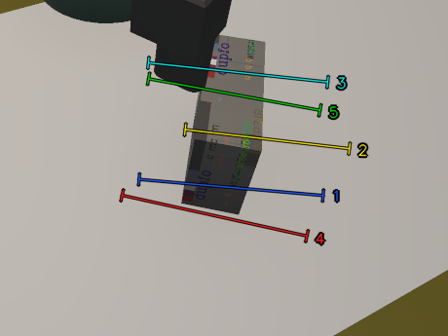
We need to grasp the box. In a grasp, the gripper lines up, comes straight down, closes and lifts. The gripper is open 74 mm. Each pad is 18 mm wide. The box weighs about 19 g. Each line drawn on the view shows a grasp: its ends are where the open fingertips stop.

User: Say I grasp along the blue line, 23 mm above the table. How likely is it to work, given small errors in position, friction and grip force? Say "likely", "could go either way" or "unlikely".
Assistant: likely
